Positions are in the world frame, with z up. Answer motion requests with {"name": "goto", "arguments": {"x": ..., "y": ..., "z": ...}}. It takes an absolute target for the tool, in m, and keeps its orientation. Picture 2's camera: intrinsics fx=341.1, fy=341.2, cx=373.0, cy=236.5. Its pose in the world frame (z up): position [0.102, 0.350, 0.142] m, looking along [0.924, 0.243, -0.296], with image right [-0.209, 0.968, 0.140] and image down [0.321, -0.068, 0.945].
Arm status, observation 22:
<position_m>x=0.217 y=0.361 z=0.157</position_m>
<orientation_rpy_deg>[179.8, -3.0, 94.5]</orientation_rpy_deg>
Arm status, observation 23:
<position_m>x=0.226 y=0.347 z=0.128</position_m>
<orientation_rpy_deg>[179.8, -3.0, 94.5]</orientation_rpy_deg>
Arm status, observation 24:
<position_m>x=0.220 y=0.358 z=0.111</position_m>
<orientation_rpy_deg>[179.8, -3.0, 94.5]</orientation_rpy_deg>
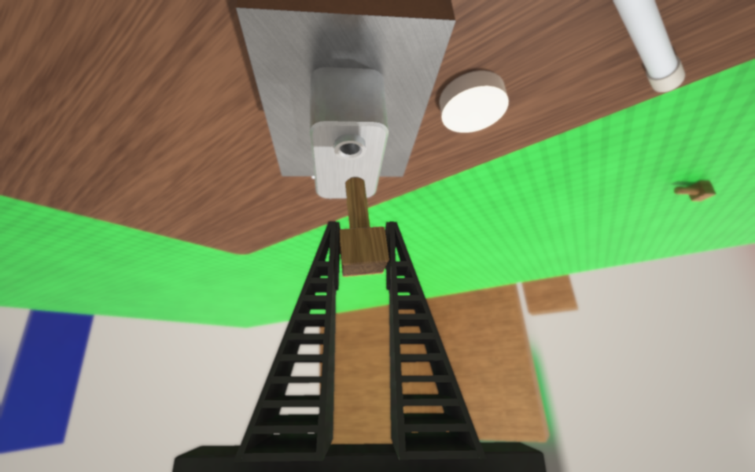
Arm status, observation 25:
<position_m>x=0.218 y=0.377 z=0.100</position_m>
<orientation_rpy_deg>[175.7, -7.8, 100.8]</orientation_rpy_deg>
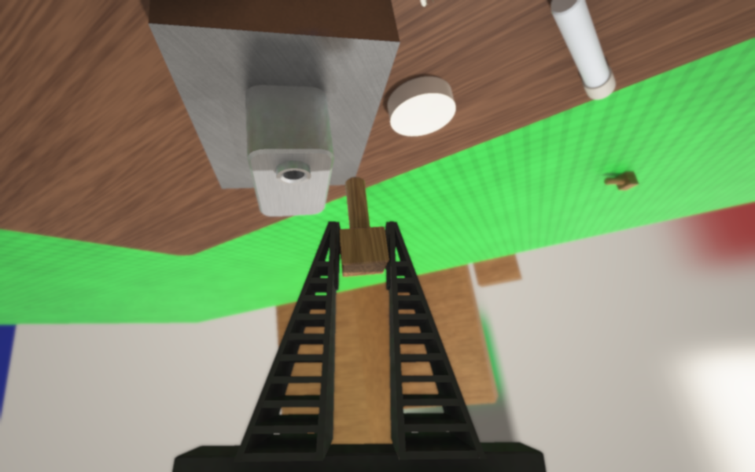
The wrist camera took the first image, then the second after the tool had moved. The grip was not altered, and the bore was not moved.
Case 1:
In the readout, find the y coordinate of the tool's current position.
0.377 m

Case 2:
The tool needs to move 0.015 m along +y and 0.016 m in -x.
{"name": "goto", "arguments": {"x": 0.202, "y": 0.392, "z": 0.100}}

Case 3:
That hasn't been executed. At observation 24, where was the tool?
x=0.220 y=0.358 z=0.111
